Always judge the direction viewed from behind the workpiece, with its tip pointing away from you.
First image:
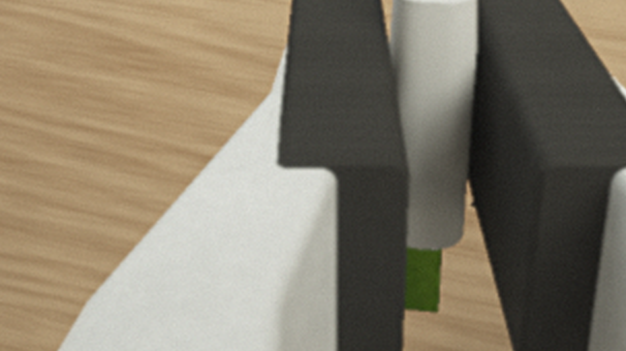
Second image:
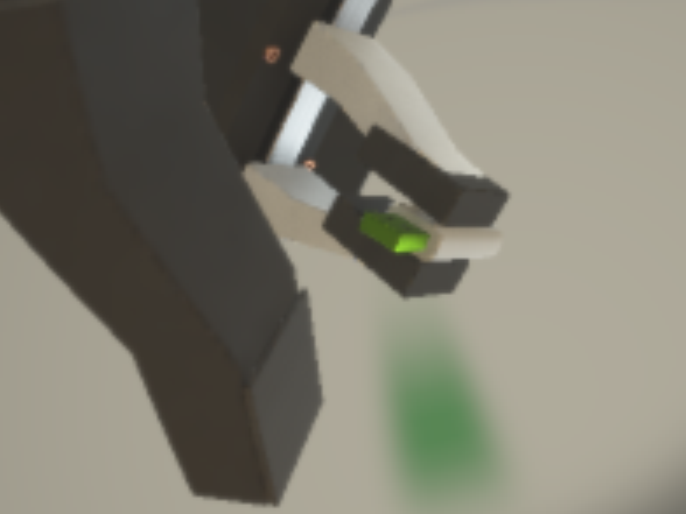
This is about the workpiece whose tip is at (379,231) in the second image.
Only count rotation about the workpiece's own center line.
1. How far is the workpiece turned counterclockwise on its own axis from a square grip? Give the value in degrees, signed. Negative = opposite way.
-6
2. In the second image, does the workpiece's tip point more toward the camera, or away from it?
toward
